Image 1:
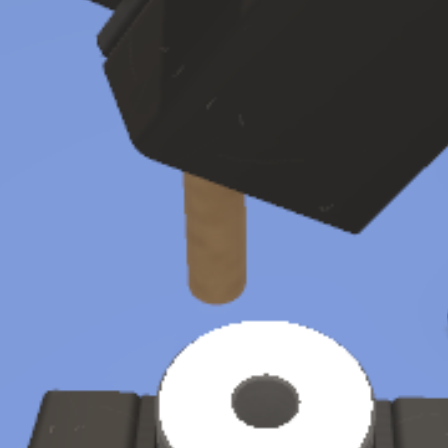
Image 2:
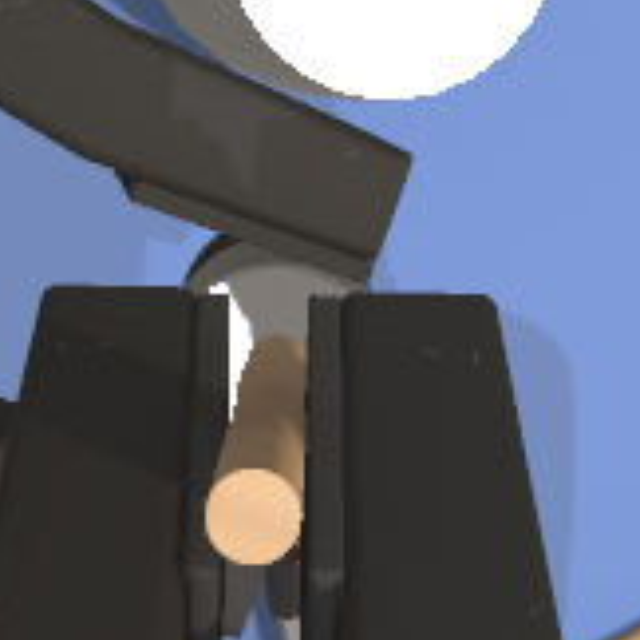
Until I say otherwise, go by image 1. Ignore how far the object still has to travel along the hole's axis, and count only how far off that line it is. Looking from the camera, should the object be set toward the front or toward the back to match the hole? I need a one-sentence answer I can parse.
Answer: It should be set toward the back.

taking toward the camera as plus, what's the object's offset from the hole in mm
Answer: +1 mm

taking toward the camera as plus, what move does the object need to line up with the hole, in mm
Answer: -1 mm

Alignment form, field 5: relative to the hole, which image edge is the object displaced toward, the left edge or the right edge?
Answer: Left edge
